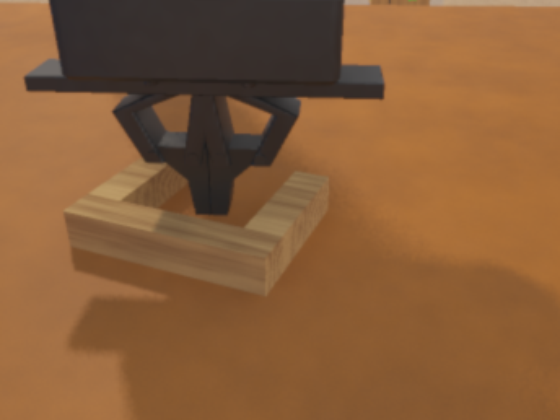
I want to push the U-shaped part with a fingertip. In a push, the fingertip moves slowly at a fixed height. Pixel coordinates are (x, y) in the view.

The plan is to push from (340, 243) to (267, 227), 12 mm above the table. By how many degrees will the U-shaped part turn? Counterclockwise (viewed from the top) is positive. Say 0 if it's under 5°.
0
